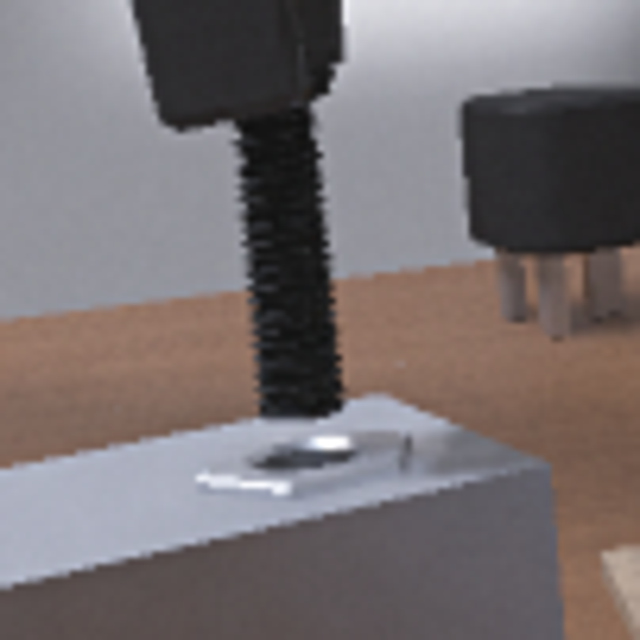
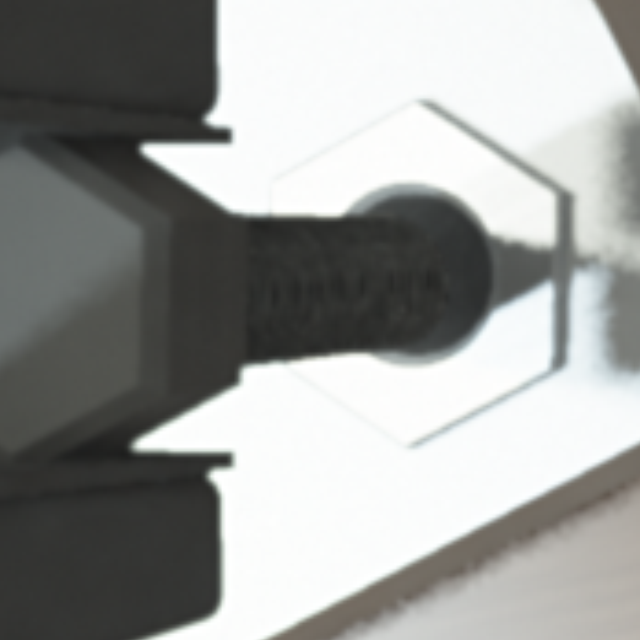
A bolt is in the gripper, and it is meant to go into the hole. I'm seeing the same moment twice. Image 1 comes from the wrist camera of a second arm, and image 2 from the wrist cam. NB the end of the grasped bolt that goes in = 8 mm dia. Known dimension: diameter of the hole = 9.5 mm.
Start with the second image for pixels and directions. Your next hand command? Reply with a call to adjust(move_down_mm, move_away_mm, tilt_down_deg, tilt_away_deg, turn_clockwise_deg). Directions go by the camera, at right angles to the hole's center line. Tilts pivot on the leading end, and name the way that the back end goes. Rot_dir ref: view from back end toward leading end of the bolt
adjust(-0.4, 0.0, 0, 0, 0)
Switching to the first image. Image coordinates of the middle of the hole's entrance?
[306, 454]
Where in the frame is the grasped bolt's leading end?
[302, 412]
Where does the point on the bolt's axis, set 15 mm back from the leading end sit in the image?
[286, 243]
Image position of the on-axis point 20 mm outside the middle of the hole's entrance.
[285, 229]
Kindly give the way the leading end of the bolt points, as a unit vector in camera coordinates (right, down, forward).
[0.09, 0.99, 0.06]
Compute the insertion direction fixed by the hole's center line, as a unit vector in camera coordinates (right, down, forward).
[0.09, 0.99, 0.06]
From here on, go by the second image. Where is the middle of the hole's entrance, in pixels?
[409, 274]
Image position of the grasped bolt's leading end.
[384, 283]
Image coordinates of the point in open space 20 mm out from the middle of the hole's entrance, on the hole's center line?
[255, 280]
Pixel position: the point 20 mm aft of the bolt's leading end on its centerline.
[220, 291]
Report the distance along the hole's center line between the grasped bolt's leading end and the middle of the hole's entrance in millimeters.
3.8 mm
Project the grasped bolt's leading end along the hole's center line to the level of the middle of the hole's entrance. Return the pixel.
[410, 282]
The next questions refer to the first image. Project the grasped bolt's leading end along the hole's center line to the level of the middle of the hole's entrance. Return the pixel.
[306, 455]
